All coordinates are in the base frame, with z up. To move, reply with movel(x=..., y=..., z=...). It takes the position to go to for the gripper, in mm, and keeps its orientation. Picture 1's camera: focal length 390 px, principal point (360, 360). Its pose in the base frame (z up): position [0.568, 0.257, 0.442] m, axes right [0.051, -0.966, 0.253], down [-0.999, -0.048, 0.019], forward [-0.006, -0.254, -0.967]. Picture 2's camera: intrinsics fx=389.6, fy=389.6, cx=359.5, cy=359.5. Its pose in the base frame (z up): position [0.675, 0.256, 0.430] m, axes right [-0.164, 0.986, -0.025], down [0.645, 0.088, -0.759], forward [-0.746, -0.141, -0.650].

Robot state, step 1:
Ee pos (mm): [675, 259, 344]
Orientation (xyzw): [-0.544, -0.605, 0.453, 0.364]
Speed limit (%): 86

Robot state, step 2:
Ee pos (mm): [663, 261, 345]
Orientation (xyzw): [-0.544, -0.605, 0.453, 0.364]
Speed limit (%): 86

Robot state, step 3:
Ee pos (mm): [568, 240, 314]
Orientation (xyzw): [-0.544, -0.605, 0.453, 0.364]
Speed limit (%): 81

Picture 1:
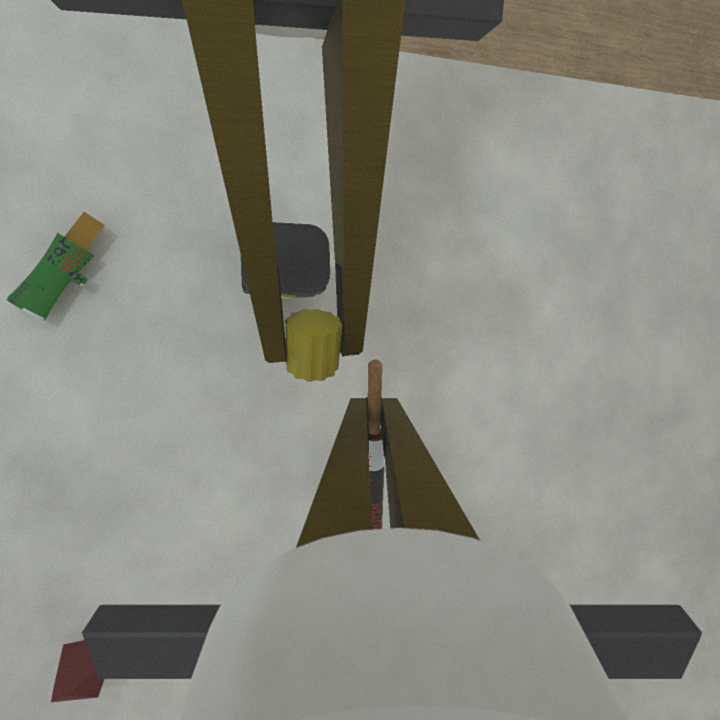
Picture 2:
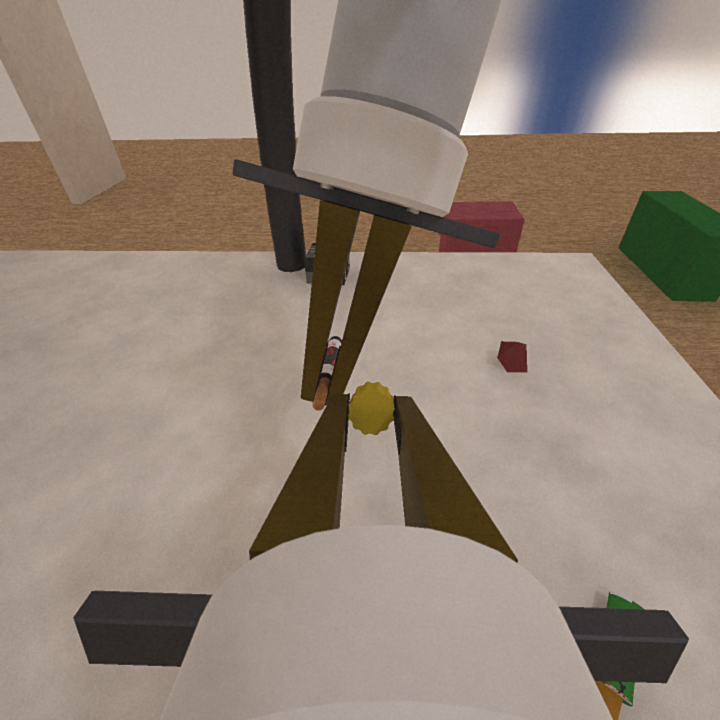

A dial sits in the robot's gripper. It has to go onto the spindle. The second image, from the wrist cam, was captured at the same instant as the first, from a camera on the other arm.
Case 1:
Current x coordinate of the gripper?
568
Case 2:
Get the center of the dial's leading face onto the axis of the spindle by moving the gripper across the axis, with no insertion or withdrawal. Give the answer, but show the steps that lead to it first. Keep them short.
Now at [568, 240, 314]
Move by [5, -23, -2]
x: 568 + 5 = 573
y: 240 - 23 = 217
z: 314 - 2 = 312
=> movel(x=573, y=217, z=312)
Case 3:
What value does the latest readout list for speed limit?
81%
